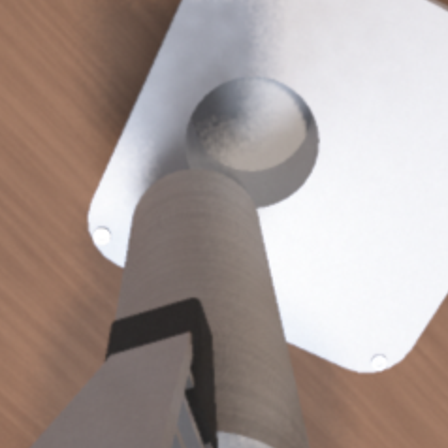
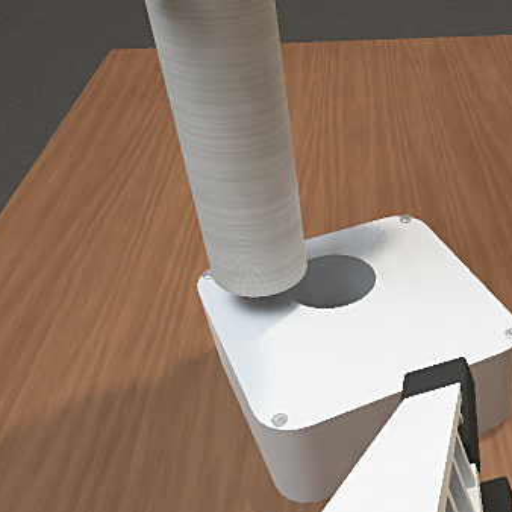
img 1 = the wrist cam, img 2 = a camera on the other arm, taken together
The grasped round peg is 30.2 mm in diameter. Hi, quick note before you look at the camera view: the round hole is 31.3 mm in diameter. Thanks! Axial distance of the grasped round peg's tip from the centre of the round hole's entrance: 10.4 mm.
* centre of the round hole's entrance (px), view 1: x=252, y=144
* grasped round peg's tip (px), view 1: x=195, y=232
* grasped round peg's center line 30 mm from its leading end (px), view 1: x=197, y=280
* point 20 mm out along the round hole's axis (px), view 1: x=252, y=169
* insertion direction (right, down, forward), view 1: [0.03, -0.44, 0.90]
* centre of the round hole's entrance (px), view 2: x=330, y=280
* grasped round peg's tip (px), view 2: x=260, y=267
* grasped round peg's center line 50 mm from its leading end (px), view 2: x=233, y=120
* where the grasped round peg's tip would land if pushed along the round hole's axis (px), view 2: x=266, y=293
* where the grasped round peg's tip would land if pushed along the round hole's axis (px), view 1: x=197, y=217
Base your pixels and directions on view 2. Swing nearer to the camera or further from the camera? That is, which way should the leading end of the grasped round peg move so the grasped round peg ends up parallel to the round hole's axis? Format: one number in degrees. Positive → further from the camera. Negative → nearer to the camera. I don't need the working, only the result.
-1.9
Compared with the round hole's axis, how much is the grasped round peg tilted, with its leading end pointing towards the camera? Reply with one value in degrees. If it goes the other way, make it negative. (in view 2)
-1.9
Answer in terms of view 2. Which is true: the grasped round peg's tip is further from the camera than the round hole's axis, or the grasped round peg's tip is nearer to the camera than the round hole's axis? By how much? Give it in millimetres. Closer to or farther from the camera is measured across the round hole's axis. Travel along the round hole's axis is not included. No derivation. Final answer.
nearer, 1.1 mm
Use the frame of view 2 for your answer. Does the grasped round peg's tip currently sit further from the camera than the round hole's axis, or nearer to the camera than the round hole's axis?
nearer
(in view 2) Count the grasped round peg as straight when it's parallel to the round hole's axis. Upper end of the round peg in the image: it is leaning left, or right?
right
